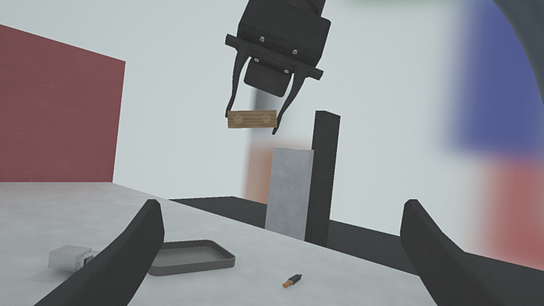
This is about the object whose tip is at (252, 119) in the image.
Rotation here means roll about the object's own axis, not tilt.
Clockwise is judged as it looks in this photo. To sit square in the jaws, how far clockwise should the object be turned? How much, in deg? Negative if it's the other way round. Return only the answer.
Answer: 21
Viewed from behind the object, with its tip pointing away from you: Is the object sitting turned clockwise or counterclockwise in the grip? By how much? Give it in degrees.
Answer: Clockwise, 21°
